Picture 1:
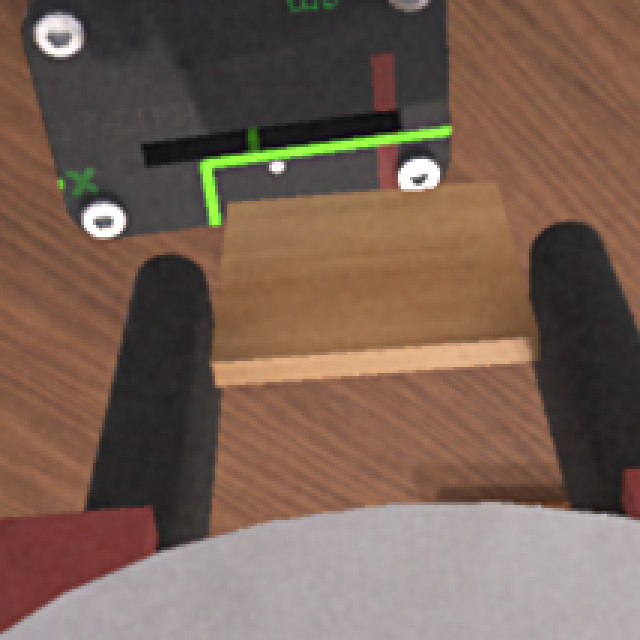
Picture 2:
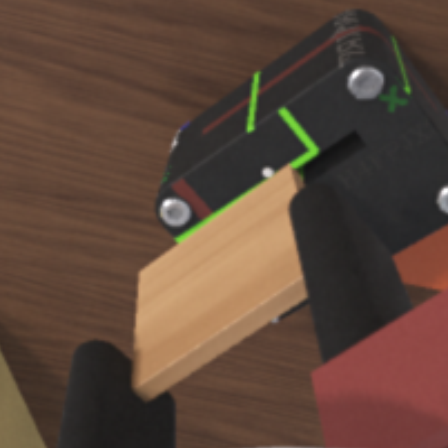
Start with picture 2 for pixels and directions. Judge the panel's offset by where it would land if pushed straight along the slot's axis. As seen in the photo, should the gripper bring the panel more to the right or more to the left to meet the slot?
It should bring it more to the right.

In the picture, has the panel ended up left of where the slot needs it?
Yes

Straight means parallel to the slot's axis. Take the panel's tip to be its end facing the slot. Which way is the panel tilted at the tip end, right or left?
Left

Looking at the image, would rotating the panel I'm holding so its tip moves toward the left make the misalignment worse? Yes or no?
Yes

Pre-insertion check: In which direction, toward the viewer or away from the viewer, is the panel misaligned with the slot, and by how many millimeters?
Away from the viewer, 3.6 mm
